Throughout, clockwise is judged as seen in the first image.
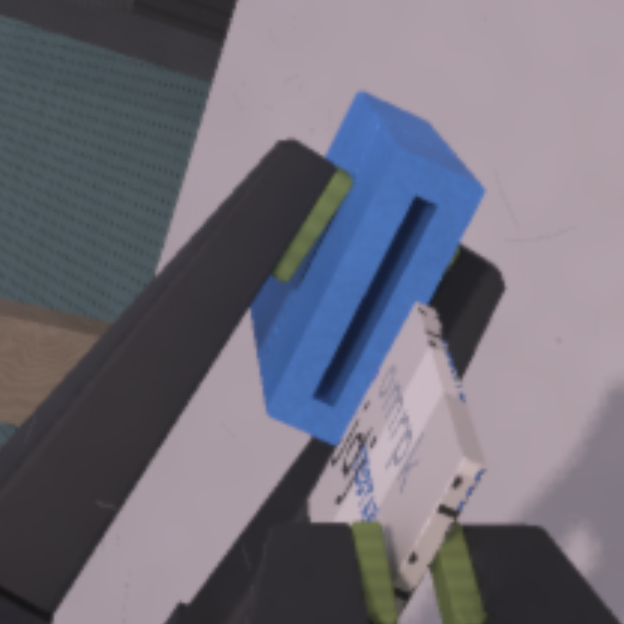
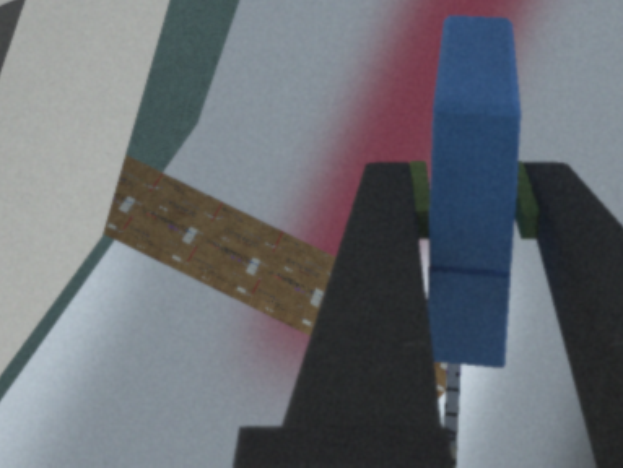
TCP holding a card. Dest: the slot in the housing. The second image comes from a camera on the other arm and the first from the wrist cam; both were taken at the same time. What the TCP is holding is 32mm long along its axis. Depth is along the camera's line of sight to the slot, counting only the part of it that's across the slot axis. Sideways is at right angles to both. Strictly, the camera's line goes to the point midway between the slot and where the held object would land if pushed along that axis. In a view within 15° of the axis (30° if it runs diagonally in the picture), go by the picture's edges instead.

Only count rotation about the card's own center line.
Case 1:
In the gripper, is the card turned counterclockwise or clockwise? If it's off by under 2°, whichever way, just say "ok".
Clockwise

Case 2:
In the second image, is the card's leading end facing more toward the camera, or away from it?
Toward

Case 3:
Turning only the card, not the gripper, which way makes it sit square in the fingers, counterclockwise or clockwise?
Counterclockwise
